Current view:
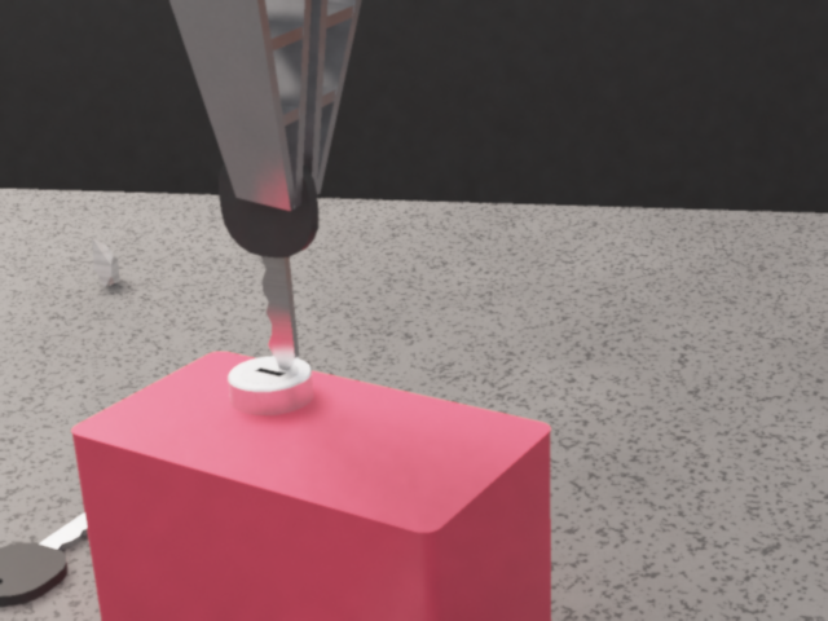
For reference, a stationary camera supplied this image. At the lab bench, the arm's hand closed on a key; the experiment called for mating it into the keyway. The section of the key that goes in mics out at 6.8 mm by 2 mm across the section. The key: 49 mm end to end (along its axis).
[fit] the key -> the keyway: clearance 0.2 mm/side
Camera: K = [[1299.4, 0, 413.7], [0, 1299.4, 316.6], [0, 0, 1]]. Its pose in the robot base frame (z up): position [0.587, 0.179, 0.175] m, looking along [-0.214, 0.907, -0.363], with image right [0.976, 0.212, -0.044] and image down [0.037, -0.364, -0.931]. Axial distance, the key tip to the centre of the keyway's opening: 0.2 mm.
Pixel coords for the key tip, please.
(285, 368)
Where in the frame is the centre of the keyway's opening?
(269, 372)
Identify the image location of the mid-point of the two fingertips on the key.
(278, 195)
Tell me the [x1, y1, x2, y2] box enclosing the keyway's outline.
[253, 367, 286, 377]
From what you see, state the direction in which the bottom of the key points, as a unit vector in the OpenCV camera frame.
[0.06, 0.94, 0.33]
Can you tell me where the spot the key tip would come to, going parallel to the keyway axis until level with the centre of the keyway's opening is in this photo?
(285, 369)
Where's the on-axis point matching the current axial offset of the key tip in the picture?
(269, 371)
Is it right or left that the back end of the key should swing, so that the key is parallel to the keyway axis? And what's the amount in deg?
right, 1 deg
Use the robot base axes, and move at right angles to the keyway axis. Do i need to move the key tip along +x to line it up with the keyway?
no
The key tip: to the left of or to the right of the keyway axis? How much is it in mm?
right, 3.5 mm
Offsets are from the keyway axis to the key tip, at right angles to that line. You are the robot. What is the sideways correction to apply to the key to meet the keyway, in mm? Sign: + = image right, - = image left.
-3.5 mm
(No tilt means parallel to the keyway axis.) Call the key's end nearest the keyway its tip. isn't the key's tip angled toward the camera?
yes
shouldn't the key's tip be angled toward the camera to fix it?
no
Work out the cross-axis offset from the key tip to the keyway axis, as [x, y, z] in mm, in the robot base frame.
[-2.9, -2.1, 0.0]
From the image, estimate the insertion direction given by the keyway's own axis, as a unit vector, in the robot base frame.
[0.00, 0.00, -1.00]
